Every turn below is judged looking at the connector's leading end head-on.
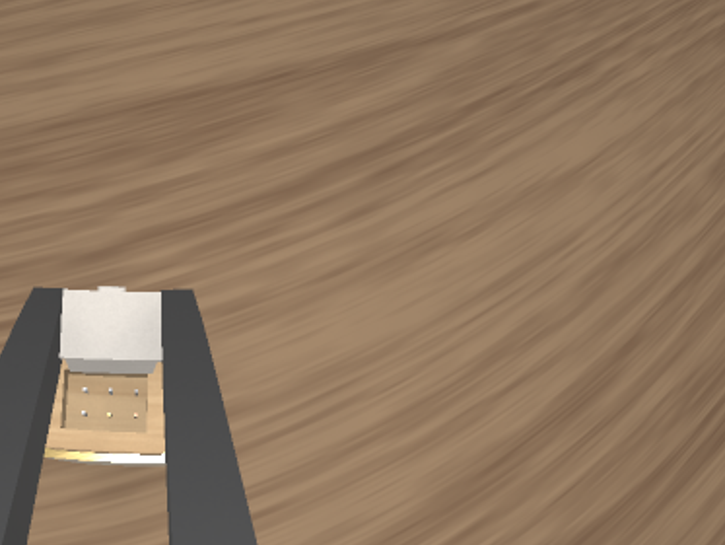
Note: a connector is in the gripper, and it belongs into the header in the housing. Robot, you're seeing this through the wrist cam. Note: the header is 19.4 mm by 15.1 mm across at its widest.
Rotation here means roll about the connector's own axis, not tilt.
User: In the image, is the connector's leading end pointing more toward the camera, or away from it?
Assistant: away
